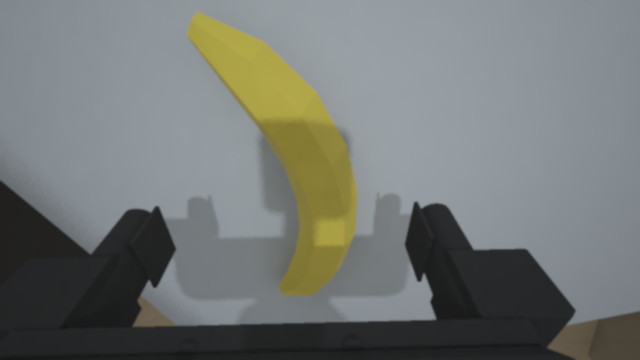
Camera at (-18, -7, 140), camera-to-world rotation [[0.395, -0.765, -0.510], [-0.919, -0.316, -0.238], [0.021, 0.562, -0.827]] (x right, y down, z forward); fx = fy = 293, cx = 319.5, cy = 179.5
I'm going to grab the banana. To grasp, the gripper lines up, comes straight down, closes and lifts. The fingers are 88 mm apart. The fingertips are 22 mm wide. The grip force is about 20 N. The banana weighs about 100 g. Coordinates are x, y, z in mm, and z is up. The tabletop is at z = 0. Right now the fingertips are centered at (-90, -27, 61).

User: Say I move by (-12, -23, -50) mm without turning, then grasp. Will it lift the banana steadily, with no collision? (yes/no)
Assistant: yes

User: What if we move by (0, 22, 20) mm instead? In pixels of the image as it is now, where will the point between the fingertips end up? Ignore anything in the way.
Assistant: (215, 253)

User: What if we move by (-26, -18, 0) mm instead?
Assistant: (308, 280)

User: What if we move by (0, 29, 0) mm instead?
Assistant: (209, 202)

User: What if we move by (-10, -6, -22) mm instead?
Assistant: (297, 212)

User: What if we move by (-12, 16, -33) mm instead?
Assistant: (253, 184)

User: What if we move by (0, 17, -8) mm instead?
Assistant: (247, 198)

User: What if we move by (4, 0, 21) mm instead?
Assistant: (289, 263)
